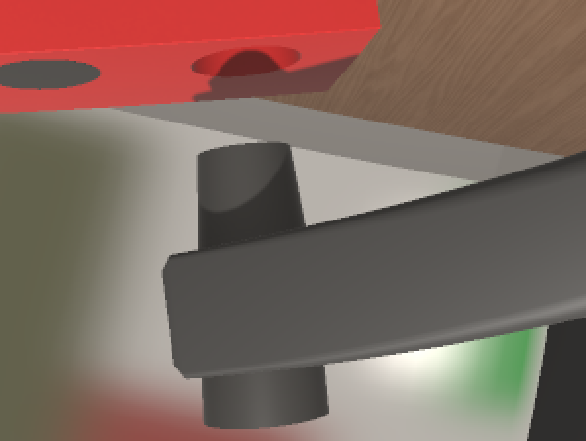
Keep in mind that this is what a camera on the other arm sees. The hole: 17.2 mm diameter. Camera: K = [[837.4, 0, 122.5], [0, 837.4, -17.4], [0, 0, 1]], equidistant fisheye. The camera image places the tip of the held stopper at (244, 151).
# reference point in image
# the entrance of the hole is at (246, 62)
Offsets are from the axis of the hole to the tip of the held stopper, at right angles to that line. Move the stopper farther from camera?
Yes

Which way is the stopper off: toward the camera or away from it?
Toward the camera, 4.4 mm.

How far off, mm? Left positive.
1.6 mm

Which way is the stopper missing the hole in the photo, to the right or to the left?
It's missing it to the left.
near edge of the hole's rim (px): (244, 47)
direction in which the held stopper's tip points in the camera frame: [-0.06, -0.93, 0.36]
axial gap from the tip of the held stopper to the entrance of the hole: 14.6 mm
